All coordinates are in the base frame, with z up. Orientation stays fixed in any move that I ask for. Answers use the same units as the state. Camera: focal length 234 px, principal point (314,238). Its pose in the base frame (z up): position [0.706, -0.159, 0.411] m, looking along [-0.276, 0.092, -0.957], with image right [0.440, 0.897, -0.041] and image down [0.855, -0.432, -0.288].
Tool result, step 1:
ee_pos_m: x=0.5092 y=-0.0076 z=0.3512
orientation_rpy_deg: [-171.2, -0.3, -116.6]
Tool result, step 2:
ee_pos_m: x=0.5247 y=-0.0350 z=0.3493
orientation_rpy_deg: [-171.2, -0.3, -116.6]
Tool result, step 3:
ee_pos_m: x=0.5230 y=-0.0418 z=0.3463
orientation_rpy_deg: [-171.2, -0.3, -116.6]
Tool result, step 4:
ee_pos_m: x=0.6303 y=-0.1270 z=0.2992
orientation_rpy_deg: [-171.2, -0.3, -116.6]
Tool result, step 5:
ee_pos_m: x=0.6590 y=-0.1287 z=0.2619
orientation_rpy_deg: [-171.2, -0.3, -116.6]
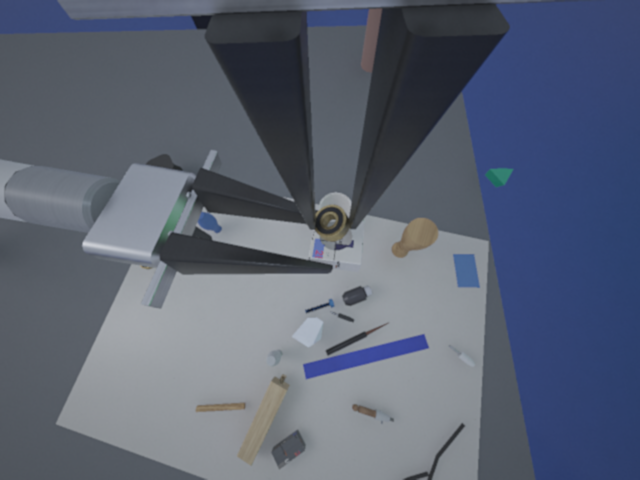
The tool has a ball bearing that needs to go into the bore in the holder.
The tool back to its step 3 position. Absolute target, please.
x=0.5230 y=-0.0418 z=0.3463

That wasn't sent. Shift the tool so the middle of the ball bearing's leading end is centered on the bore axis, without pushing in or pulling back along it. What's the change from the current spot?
x=0.0028 y=0.0008 z=0.0003
